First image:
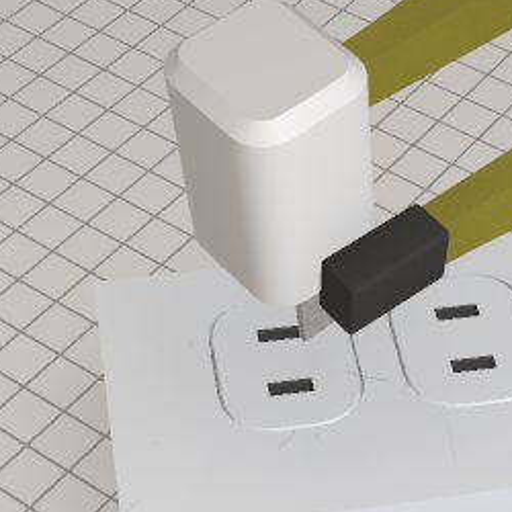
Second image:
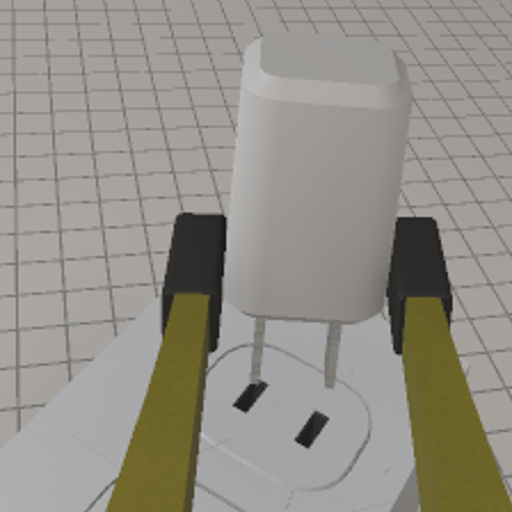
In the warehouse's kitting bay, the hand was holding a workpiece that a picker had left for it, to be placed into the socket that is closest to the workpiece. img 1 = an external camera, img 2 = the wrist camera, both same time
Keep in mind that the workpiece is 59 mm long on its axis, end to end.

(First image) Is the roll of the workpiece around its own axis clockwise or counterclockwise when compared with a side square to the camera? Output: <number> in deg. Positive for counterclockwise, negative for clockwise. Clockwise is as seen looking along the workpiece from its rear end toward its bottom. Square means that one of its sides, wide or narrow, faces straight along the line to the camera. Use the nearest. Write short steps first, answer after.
Across its bottom, its midline runs from (279, 318) to (307, 299)
Square to the camera, that would run from (275, 311) to (311, 306)
So it's rolled about 33° counterclockwise
=> 33

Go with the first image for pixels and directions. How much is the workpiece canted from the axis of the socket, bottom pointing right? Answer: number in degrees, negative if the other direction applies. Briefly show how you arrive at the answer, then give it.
Bottom at (293, 308)
50 mm back along its center line: (268, 102)
If it were straight, that would be at (292, 78)
The difference has a component of 24.4 px left
At about 6.72 px/mm, that's 24.4 / 6.72 = 3.6 mm
Its rear end leans asin(3.6 / 50) = 4° that way, so its bottom points right
=> 4

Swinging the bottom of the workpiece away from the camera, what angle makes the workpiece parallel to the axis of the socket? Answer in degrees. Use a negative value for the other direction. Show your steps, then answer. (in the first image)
If it were straight, the workpiece would be seen about 44° from end-on
It's seen about 38° from end-on
Its rear end leans 44 - 38 = 6° toward the camera, so its bottom points away from the camera
=> -6

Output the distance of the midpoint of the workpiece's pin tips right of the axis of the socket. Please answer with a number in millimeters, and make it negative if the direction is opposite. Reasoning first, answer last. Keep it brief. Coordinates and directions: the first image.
Bottom at (293, 308), socket at (285, 360)
Gap along the axis ≈ 11.1 mm
Pushed straight in, it lands at (293, 352)
Its miss has a component of 8.6 px right
Scale that way ≈ 5.69 px/mm
Offset = 8.6 / 5.69 = 1.5 mm
=> 1.5

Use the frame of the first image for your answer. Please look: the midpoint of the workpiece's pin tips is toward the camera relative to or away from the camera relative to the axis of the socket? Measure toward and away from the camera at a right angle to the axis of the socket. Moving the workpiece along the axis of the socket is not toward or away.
away

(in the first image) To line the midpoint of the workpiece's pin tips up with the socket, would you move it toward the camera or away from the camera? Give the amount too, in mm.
toward, 1.8 mm

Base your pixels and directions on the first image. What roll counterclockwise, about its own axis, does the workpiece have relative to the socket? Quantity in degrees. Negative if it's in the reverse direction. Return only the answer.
29

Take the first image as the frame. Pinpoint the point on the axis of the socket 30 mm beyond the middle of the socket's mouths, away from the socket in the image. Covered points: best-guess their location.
(283, 236)

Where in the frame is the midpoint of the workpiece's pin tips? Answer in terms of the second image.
(291, 375)

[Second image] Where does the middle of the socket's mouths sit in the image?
(281, 411)

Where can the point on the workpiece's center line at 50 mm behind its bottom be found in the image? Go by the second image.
(322, 110)

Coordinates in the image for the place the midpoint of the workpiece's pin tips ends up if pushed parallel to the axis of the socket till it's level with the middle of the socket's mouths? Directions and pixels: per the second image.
(283, 422)
